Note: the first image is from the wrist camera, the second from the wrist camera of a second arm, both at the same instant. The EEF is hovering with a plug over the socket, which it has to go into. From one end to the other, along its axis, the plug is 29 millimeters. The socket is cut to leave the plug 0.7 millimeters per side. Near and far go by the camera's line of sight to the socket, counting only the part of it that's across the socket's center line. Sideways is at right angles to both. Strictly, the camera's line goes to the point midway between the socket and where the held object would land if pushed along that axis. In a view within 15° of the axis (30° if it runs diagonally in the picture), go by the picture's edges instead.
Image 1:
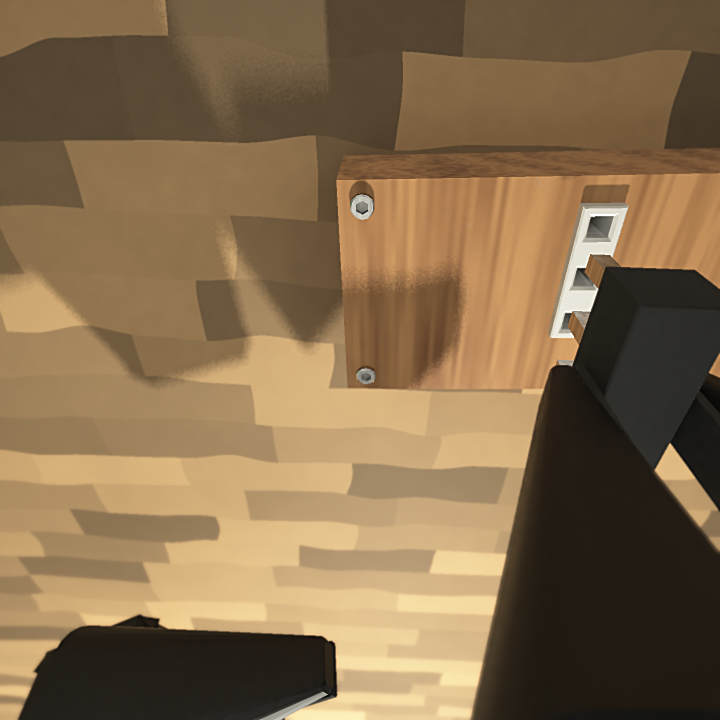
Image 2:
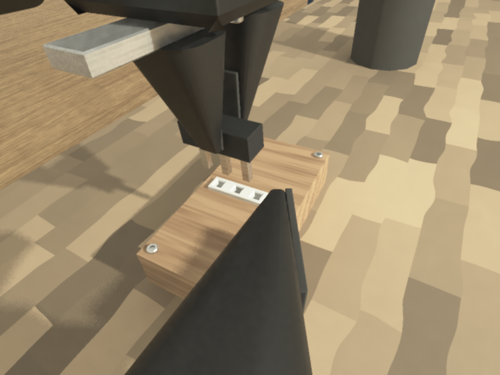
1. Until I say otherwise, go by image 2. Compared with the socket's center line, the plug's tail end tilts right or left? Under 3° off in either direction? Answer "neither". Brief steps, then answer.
Leading end at [227, 172]
10 mm back along its center line: [224, 156]
If it were straight, that would be at [225, 156]
The difference has a component of 0.7 px left
At about 2.08 px/mm, that's 0.7 / 2.08 = 0.3 mm
Its tail end leans asin(0.3 / 10) = 2° that way, so its leading end points right
Answer: neither
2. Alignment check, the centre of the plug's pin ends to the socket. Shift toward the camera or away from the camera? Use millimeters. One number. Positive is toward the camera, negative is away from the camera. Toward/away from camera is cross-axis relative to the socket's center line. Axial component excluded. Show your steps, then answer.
Image 2: leading end at [227, 172], socket at [237, 189]
Image 1: leading end at [579, 319], socket at [586, 278]
Let g be the gap along the axis, d the offset away from image 2's camera, and s the offset to the right in image 2
s ≈ -4.2 mm
In image 2 it looks 8.9 mm out along the axis: 0.74 g + 0.67 d + 0.01 s = 8.9
In image 1 it looks -5.8 mm across the axis (right is positive): 0.98 d - 0.18 s = -5.8
Solving: g = 18.1 mm, d = -6.7 mm
Answer: -6.7
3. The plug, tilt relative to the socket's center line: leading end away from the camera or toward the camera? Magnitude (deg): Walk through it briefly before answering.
Leading end at [227, 172]
10 mm back along its center line: [224, 156]
If it were straight, that would be at [225, 156]
The difference has a component of 0.3 px toward the camera
At about 1.22 px/mm, that's 0.3 / 1.22 = 0.2 mm
Its tail end leans asin(0.2 / 10) = 1° that way, so its leading end points away from the camera
Answer: Away, 1°
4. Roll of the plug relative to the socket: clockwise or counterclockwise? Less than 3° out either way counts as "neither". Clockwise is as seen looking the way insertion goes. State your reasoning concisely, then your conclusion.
Across its leading end, its midline runs from [205, 165] to [251, 180]
Matched to the socket, that would run from [204, 165] to [251, 179]
So it's rolled about 2° clockwise
Answer: neither
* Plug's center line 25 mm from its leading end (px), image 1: [629, 396]
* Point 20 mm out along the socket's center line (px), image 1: [623, 322]
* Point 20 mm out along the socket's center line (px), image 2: [234, 160]
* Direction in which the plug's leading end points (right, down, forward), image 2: [0.08, 0.72, 0.69]
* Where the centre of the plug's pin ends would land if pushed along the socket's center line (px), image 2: [230, 198]
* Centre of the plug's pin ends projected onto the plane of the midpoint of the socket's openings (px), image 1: [552, 280]
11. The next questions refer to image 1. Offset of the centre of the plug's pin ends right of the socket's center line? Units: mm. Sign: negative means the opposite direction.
-6.0
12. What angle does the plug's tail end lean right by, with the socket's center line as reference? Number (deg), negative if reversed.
-1
